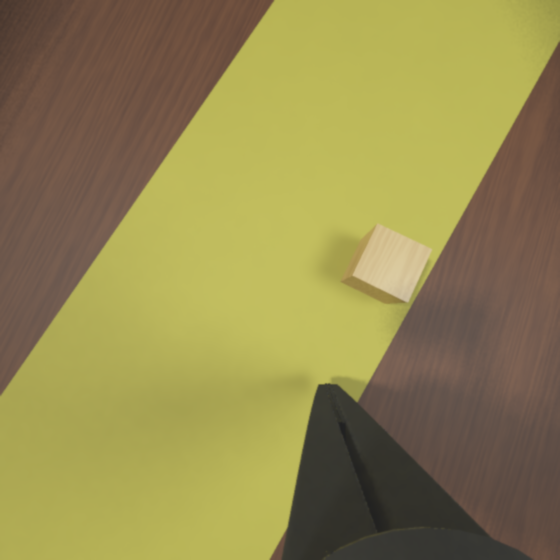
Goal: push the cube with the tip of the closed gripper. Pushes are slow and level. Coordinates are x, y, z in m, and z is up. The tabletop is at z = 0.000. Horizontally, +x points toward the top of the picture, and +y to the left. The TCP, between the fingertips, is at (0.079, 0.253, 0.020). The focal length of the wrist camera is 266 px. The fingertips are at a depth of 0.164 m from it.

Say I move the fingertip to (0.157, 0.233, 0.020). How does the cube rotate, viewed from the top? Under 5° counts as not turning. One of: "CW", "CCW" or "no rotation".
CW

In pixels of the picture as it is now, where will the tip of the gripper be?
(355, 268)

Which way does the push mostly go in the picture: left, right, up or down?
up

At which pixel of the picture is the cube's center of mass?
(381, 267)

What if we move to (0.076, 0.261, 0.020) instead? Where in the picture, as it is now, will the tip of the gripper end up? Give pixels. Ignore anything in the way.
(314, 398)
